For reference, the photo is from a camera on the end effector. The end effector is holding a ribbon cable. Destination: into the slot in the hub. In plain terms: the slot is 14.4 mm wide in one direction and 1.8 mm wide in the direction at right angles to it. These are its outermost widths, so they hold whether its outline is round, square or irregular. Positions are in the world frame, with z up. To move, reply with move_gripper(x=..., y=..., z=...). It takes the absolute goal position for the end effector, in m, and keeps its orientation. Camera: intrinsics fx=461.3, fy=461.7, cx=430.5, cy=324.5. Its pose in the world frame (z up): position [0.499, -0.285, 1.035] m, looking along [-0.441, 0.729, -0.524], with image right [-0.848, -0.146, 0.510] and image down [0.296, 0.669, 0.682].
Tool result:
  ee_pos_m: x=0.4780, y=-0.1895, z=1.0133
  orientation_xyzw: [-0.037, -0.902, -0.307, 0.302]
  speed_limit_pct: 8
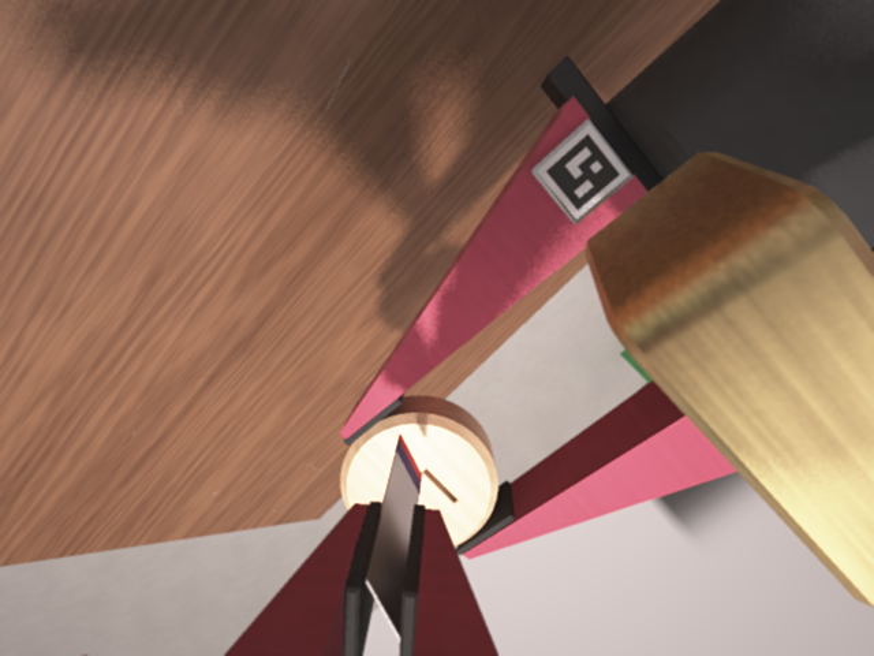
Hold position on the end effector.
move_gripper(x=0.4780, y=-0.1895, z=1.0133)
